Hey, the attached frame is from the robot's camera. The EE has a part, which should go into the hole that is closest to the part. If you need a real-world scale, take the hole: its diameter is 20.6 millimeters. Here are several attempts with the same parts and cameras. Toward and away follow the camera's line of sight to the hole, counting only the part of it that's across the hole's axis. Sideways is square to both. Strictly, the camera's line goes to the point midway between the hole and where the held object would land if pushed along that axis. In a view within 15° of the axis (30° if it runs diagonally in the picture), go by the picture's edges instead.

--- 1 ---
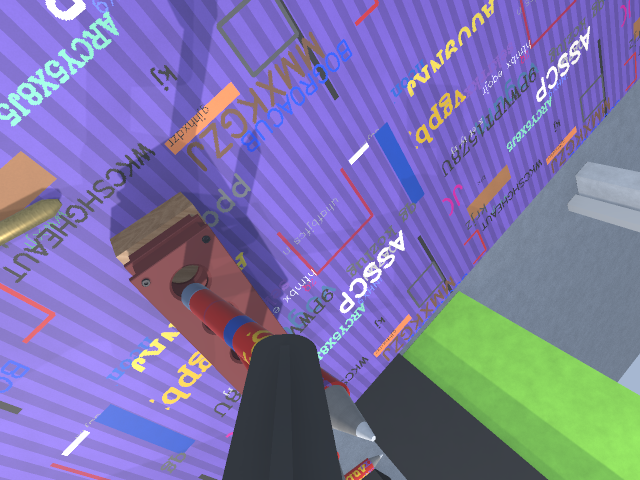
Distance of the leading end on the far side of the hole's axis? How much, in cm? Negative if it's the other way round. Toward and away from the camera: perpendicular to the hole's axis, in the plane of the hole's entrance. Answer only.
0.52
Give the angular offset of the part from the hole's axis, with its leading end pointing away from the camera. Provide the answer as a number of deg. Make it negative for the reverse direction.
10

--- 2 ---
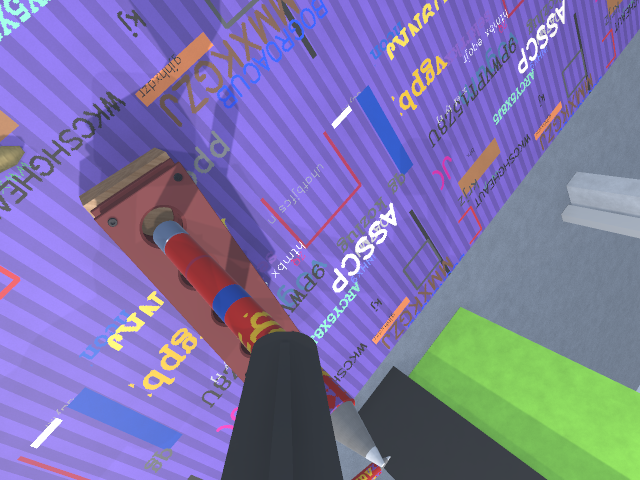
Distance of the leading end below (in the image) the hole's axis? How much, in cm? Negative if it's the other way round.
0.13
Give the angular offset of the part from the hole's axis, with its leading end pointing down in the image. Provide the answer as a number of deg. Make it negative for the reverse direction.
-14

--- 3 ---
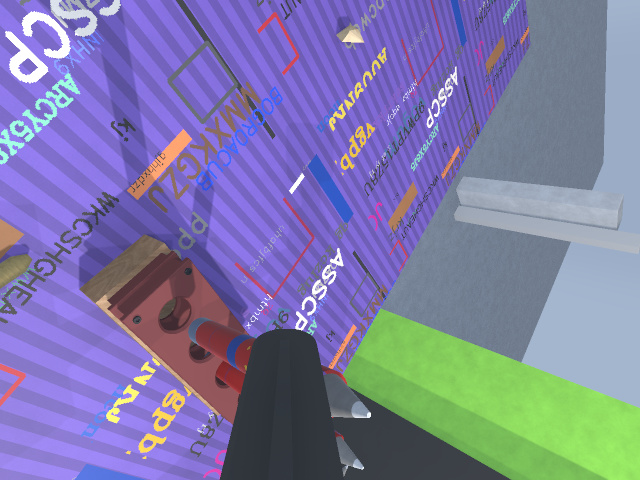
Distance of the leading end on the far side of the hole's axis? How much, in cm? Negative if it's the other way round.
0.40
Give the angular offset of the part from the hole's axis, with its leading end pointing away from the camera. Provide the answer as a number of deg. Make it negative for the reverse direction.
20

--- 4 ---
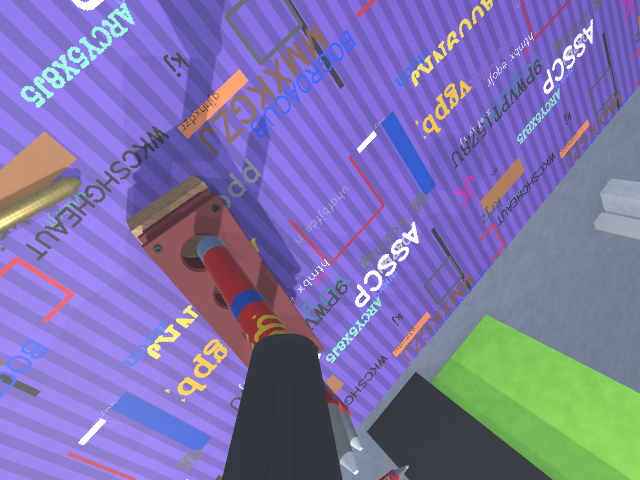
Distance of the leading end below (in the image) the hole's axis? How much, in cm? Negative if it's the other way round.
-0.61
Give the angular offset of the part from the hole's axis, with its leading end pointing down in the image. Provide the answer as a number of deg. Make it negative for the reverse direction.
-7

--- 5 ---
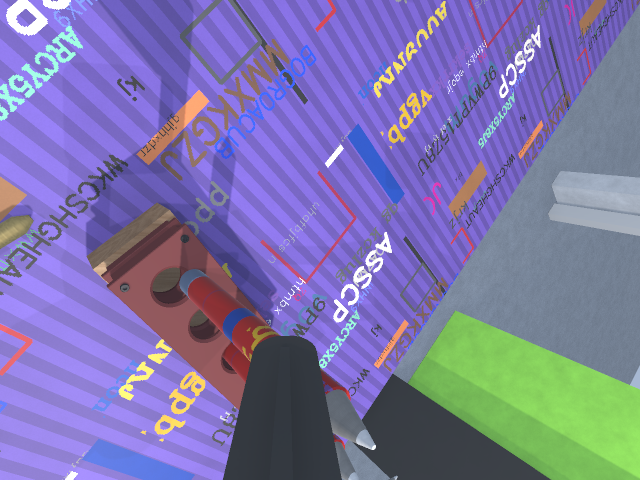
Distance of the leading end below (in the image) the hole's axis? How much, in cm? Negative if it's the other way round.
-0.07
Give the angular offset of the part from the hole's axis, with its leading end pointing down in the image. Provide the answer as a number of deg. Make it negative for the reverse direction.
0

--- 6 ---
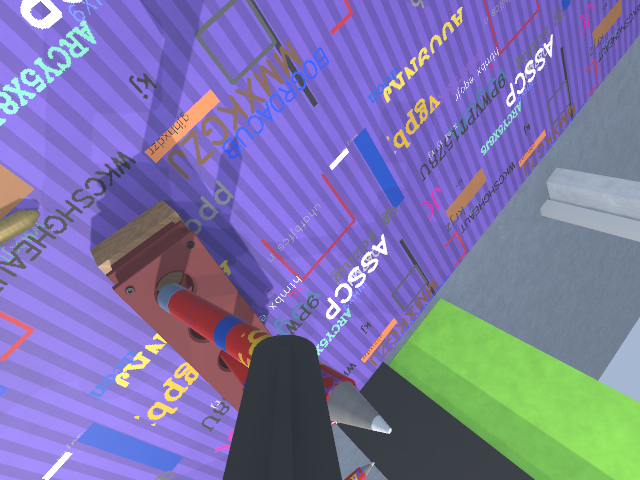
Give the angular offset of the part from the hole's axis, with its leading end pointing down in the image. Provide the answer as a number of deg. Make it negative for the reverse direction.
8

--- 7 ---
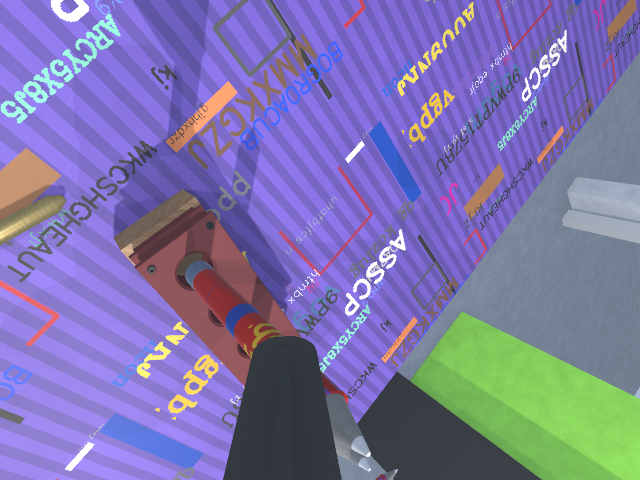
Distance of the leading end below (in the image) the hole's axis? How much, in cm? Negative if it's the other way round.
0.00
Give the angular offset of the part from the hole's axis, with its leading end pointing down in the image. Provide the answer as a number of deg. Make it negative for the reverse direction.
0
